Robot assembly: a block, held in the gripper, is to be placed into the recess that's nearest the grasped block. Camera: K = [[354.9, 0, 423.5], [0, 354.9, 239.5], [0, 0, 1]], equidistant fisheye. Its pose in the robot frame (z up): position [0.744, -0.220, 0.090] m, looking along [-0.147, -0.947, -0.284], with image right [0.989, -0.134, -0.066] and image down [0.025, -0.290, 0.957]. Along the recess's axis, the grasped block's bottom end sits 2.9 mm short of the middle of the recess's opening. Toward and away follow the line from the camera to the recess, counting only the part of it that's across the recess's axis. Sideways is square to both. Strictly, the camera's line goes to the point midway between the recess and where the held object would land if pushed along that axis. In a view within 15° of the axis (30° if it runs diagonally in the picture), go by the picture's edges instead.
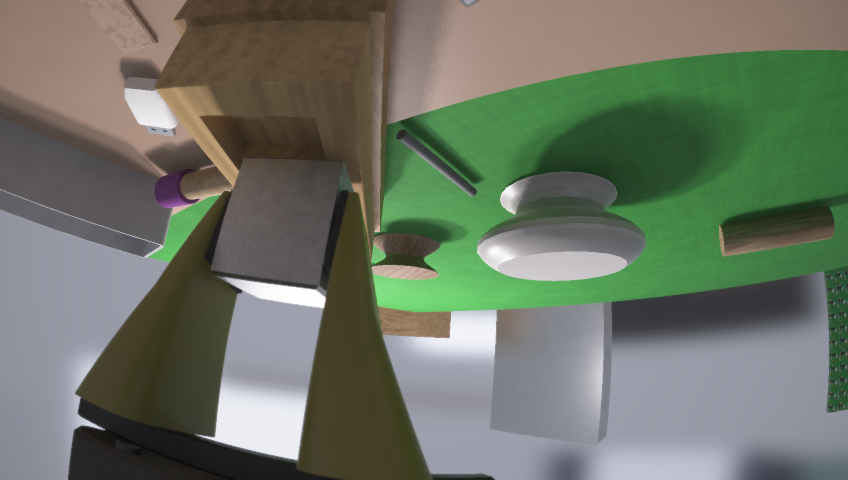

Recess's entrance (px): (269, 148)
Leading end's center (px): (306, 183)
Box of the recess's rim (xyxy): [198, 115, 331, 177]
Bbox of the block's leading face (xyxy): [249, 157, 357, 206]
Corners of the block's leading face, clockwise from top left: (249, 157), (341, 160), (357, 206), (281, 200)
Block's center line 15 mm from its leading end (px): (293, 236)
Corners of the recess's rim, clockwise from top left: (198, 115), (315, 118), (331, 177), (238, 171)
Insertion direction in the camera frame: [0.07, -0.96, 0.28]
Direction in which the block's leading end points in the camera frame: [0.09, -0.93, 0.35]
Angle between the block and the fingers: 14°
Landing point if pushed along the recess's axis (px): (308, 173)
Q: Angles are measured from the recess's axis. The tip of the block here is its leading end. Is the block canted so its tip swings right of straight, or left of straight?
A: Right
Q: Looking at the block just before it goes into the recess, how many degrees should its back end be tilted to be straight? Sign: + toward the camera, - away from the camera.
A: -3°
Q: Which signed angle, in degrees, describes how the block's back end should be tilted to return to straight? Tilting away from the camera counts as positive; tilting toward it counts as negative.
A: +3°
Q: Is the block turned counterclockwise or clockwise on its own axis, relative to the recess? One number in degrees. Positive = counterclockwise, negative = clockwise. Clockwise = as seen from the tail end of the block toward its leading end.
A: 6
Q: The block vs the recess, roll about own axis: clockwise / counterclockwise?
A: Counterclockwise
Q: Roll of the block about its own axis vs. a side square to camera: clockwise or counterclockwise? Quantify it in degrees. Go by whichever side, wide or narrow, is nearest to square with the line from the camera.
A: Counterclockwise, 23°
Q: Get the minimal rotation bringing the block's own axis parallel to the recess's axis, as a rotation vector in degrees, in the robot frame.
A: [4, 1, 0]
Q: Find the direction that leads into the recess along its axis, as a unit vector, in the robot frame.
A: [0.00, 0.00, -1.00]
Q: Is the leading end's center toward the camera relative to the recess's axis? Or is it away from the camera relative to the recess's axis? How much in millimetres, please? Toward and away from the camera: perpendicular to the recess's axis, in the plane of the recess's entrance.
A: Away, 9 mm
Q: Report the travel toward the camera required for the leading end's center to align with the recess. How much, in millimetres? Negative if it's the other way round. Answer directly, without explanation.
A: 9
